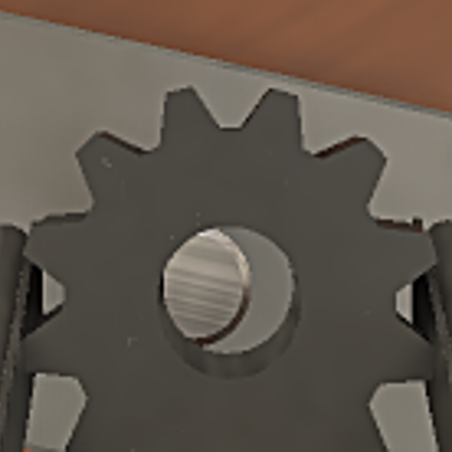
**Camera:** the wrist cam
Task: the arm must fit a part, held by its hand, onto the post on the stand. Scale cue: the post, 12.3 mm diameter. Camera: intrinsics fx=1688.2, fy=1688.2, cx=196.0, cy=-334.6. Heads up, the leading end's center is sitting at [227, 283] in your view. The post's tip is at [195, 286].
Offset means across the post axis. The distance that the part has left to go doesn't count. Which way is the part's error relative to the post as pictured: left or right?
Right

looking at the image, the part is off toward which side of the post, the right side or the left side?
the right side

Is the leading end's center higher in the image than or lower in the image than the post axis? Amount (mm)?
0.9 mm higher

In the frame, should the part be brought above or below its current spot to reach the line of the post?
Below

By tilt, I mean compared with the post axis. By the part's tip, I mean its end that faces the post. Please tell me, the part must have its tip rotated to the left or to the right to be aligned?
To the left.

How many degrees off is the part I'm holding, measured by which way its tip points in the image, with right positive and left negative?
3°

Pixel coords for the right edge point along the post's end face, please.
[243, 286]

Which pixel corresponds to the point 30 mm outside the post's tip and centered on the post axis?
[210, 314]

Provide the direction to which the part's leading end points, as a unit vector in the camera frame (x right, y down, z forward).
[0.01, 0.25, 0.97]

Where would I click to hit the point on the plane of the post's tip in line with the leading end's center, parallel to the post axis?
[223, 277]
